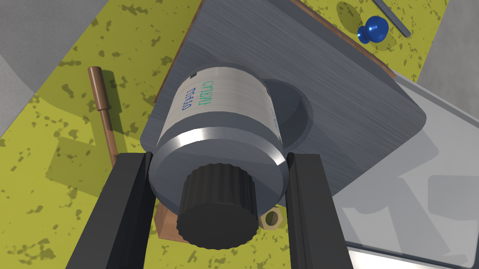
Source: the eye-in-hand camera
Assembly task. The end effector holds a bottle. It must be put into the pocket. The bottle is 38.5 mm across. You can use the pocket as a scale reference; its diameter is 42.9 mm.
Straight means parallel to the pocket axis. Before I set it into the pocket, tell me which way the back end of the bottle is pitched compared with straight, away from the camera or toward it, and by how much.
Toward the camera by 3°

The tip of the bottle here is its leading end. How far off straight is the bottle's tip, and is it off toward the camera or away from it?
3°, away from the camera

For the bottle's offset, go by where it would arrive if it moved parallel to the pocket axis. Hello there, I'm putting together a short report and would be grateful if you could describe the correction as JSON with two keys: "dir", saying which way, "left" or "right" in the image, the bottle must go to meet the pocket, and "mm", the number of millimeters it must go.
{"dir": "right", "mm": 17}

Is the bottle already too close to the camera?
Yes

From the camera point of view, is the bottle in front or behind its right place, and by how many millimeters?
In front, 15 mm
